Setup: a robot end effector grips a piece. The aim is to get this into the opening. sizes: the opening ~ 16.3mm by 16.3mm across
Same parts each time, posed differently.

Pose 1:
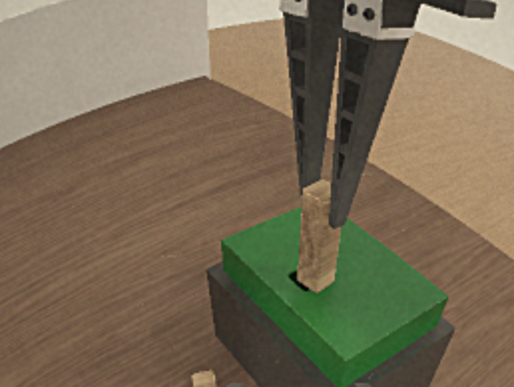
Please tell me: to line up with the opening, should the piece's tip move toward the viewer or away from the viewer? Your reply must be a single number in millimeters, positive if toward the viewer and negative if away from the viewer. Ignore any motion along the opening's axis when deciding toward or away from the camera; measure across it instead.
-3.0

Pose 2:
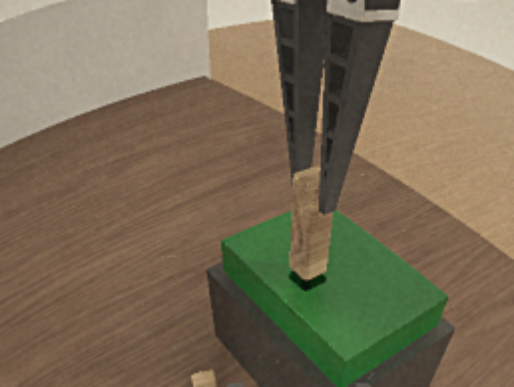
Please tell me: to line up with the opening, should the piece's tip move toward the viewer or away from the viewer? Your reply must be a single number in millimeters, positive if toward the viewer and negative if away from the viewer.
0.0

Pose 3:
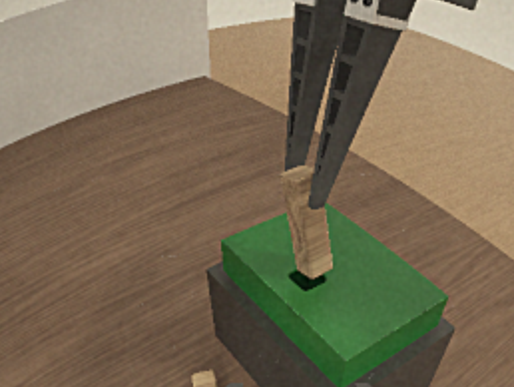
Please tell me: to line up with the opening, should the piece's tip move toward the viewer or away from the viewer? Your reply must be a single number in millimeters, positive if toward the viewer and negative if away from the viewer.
4.4

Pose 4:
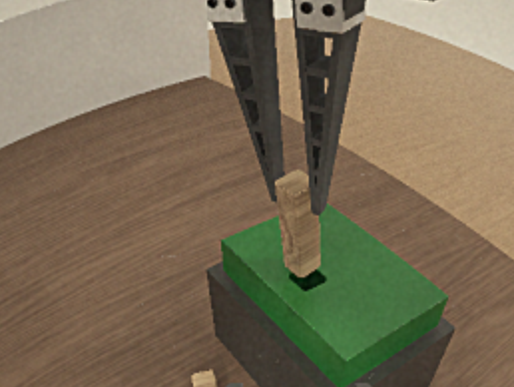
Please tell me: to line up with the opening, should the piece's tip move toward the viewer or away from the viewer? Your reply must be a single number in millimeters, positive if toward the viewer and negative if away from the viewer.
5.7

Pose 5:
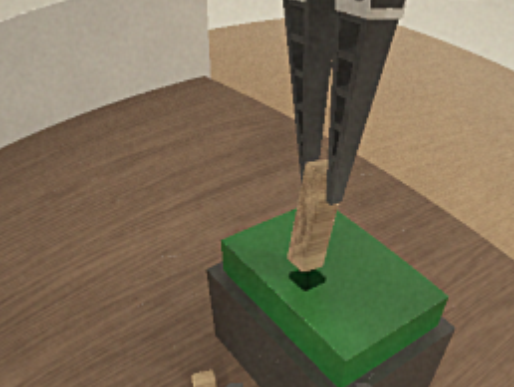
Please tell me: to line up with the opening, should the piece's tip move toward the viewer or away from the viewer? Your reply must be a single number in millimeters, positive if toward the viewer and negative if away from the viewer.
5.1

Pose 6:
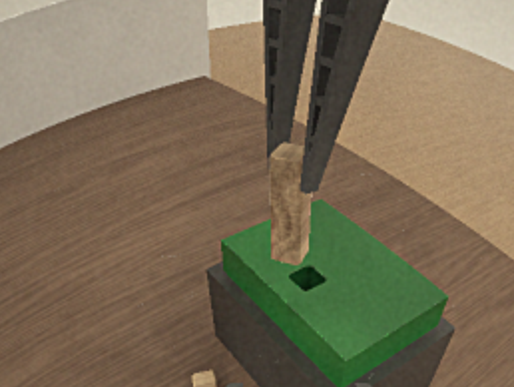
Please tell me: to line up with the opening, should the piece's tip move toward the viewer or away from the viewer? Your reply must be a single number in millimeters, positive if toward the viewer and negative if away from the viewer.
-8.4

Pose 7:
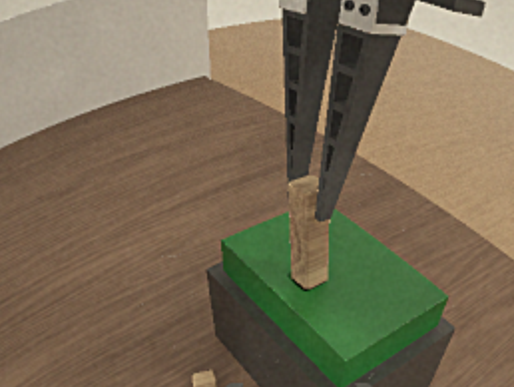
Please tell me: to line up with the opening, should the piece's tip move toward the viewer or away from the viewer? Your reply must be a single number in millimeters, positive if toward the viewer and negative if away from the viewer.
-1.4

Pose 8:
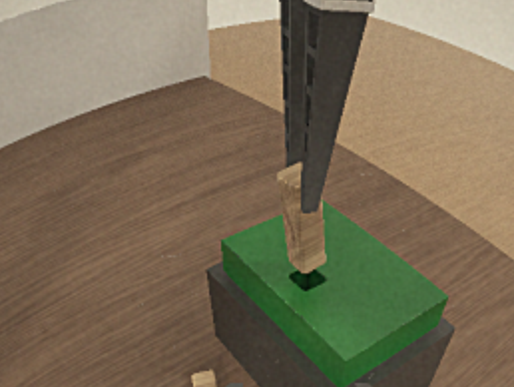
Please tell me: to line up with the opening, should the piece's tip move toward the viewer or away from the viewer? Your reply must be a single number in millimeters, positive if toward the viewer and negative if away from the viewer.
1.6
